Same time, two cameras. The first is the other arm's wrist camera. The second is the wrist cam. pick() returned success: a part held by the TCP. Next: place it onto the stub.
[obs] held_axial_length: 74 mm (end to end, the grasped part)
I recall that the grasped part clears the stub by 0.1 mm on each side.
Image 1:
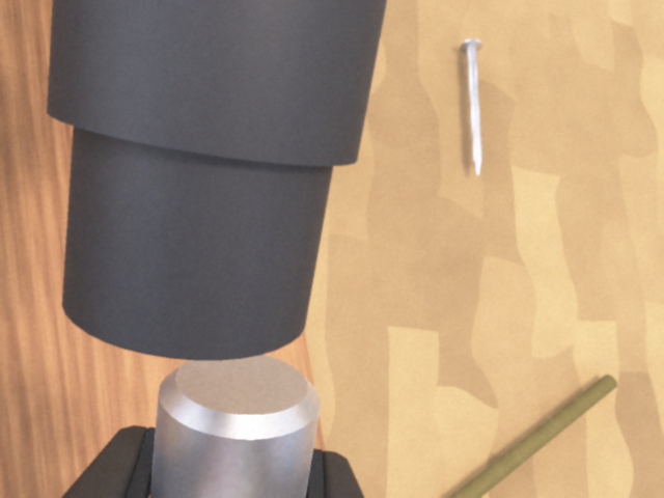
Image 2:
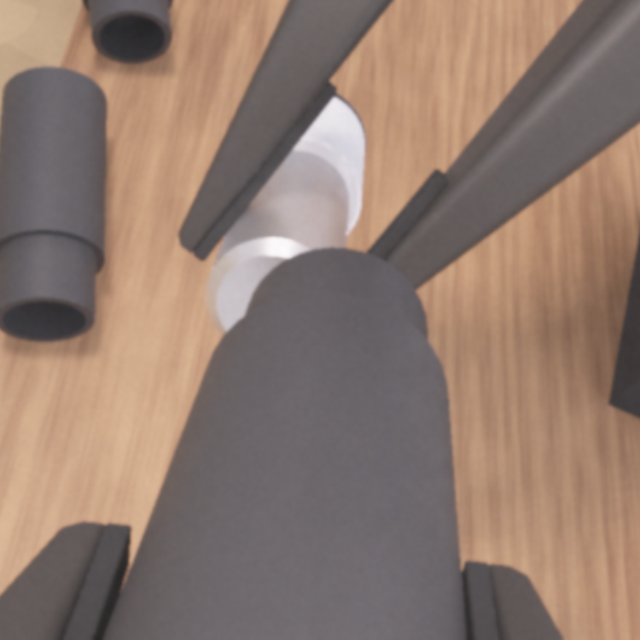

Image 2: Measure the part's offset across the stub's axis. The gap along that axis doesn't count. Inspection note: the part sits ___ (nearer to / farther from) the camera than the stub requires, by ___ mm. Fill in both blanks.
Nearer to, 3.9 mm
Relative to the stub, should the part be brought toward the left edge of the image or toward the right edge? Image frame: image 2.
It should be brought toward the left edge.
